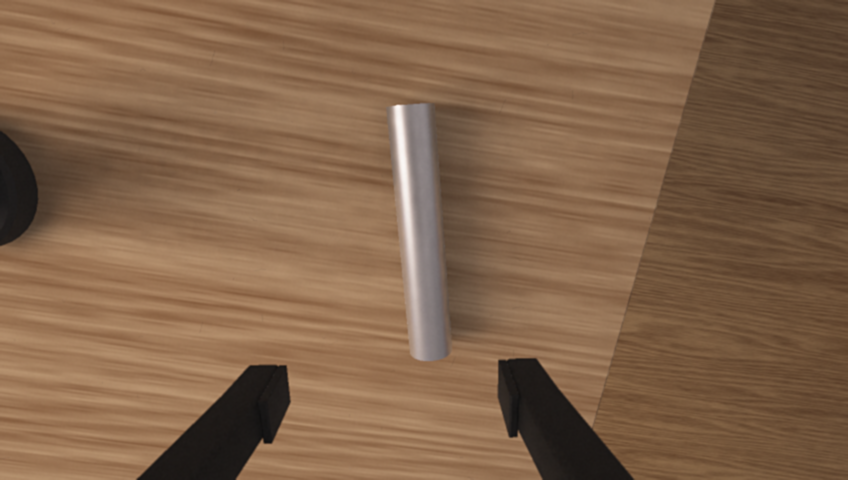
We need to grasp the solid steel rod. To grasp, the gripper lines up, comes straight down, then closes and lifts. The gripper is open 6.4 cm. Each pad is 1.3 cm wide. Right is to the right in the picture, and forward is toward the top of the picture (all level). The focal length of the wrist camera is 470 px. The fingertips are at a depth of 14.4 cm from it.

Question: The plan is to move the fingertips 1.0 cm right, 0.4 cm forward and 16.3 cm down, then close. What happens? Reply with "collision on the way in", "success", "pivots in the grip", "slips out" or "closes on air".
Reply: slips out
